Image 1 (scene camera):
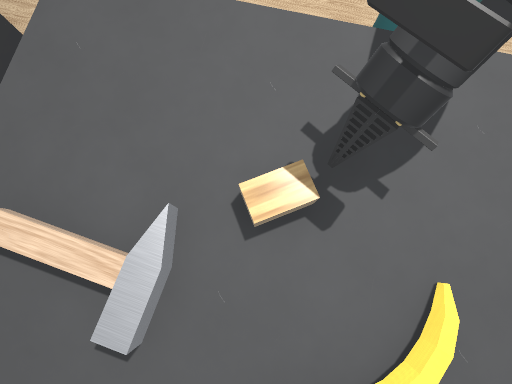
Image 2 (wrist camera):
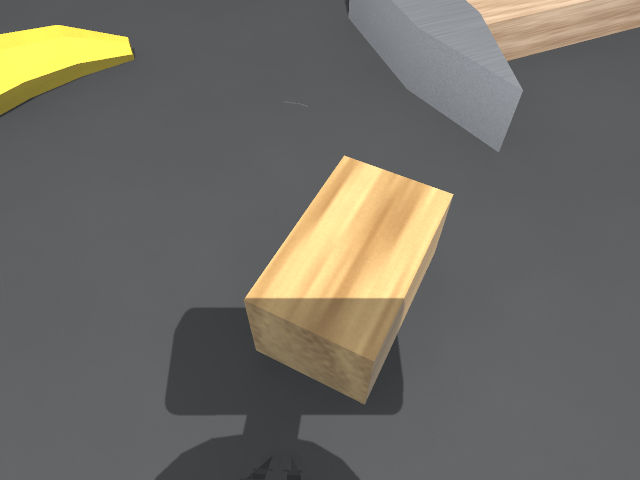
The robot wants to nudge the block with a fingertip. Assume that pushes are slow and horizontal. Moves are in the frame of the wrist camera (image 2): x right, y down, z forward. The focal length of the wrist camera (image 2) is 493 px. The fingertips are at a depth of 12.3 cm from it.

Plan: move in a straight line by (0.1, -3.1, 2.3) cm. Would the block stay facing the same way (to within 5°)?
No

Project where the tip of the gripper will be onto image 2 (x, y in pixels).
(293, 331)

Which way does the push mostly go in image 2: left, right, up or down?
up

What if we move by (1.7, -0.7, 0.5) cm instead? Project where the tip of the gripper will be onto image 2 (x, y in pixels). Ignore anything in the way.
(349, 436)
